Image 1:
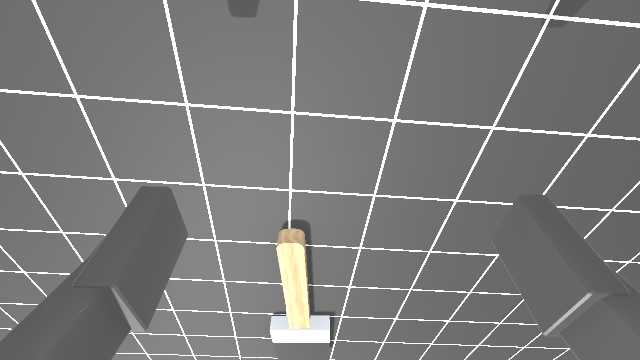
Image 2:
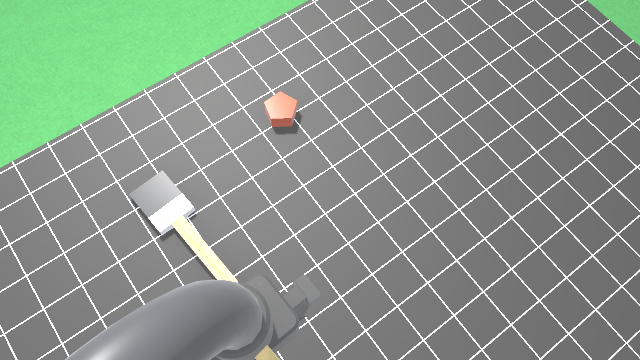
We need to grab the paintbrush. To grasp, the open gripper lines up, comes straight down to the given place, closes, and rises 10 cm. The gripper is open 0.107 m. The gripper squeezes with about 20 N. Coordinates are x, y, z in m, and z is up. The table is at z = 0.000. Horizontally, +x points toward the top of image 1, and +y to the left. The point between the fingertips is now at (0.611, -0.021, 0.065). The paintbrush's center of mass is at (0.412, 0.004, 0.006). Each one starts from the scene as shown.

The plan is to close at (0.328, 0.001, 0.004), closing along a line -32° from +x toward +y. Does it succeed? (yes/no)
no

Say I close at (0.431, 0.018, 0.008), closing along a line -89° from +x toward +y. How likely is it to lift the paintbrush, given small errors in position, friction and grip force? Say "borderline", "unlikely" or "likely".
likely

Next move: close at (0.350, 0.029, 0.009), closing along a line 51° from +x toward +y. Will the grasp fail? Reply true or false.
true

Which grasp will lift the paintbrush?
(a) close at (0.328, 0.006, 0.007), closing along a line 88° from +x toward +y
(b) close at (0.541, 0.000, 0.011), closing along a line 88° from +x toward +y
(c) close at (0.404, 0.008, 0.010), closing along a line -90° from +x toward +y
(c)

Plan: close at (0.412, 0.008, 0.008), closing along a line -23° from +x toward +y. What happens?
A finger hits the paintbrush on the way in.

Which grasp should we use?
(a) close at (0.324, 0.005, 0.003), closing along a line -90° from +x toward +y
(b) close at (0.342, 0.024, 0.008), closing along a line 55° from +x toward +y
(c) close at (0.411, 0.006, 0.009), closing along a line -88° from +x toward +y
(c)

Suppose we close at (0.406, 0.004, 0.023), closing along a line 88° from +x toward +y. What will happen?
The fingers miss it, and close on air.
